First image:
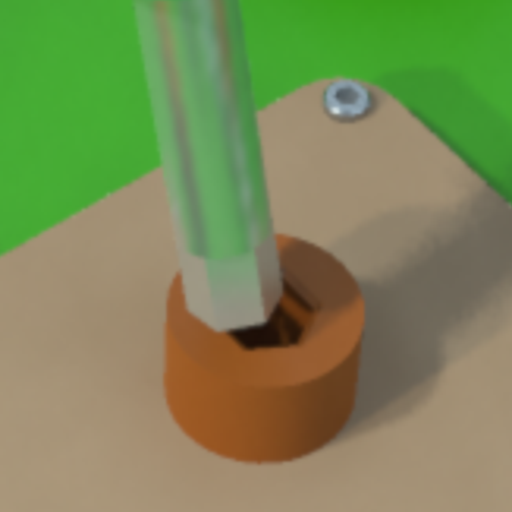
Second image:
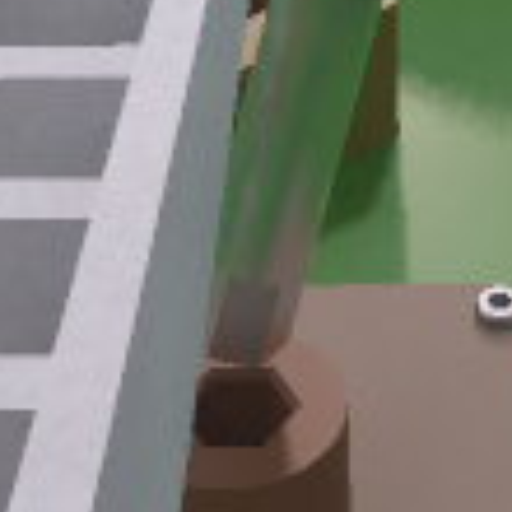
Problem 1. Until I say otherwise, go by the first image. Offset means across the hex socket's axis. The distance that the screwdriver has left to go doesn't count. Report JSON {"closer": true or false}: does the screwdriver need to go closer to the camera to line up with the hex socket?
{"closer": false}
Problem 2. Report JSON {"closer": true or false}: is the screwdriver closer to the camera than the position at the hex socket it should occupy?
{"closer": true}
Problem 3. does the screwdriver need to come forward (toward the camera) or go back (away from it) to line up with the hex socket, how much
back, 3 mm
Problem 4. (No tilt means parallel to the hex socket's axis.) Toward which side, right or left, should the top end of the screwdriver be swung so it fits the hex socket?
right
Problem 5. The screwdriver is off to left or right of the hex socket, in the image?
Left
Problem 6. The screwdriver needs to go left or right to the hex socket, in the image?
Right
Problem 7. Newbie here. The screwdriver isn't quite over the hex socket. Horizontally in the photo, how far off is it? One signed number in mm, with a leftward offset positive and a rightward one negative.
+3 mm
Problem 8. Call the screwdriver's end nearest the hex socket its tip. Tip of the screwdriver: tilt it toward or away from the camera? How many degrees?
Away, 11°
